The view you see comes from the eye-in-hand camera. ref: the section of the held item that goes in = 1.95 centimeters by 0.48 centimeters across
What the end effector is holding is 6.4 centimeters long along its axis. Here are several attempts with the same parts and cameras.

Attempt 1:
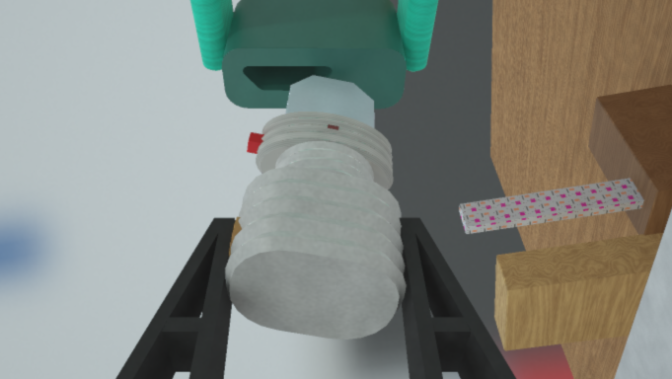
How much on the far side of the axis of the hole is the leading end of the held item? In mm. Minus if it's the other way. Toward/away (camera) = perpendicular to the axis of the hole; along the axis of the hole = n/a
-0.6

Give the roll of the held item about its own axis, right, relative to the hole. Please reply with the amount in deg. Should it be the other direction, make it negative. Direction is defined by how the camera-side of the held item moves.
10.3

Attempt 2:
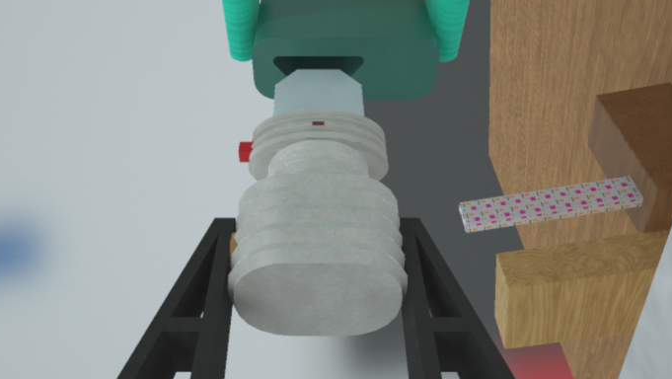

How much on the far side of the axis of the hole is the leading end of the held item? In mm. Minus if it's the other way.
0.0

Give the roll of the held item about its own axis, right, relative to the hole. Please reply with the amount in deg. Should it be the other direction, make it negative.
0.0

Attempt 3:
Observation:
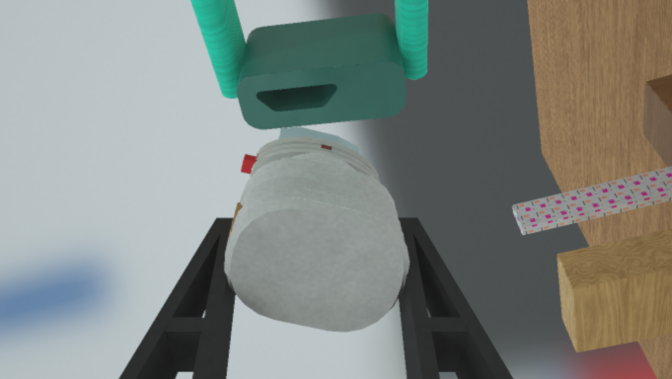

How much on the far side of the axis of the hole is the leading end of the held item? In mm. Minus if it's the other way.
3.1

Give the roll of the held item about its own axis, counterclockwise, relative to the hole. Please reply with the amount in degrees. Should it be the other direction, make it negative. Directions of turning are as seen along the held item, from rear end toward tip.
-21.5

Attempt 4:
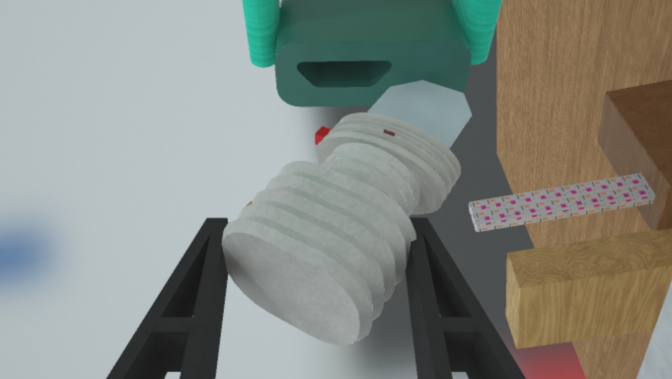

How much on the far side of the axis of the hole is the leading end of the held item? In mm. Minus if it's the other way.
7.3

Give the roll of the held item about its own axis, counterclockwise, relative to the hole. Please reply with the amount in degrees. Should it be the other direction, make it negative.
-1.0

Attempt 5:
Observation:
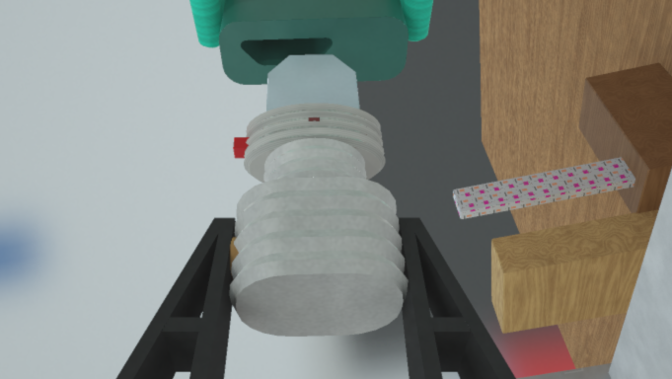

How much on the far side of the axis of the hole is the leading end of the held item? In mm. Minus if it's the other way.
-0.5

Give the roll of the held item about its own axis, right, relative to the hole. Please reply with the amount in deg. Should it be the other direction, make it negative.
1.1

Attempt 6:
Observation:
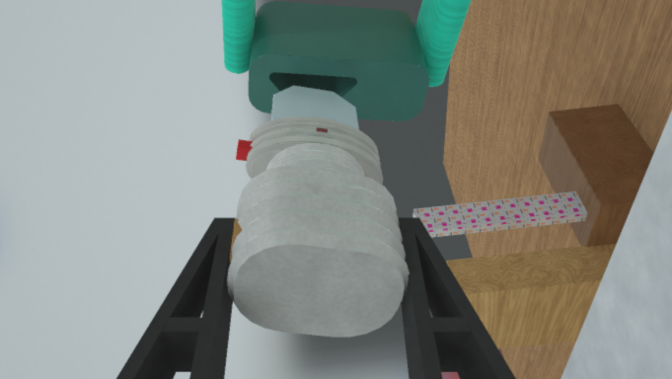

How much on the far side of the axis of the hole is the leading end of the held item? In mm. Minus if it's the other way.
0.1

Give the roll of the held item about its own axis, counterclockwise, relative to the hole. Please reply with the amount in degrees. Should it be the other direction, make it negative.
-5.7

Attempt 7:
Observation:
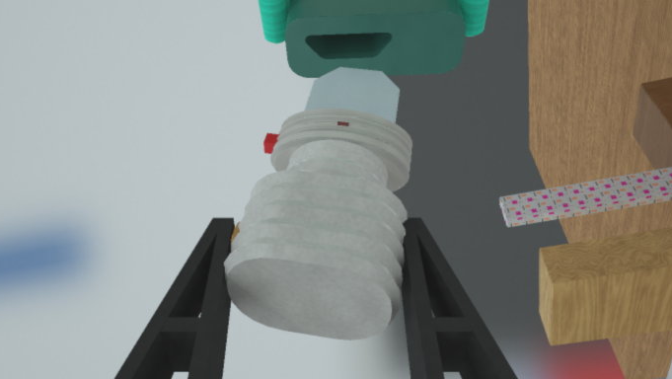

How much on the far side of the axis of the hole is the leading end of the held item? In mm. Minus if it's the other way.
0.4

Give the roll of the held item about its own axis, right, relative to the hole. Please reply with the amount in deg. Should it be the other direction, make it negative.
3.5

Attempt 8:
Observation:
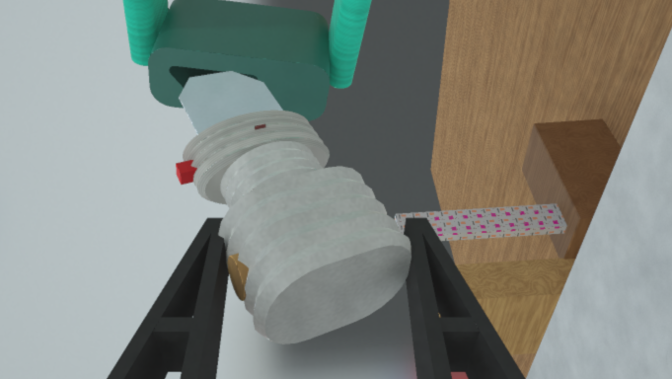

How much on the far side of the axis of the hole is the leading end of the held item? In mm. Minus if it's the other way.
-7.0

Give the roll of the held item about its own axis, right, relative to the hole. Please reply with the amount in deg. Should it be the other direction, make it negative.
-0.7
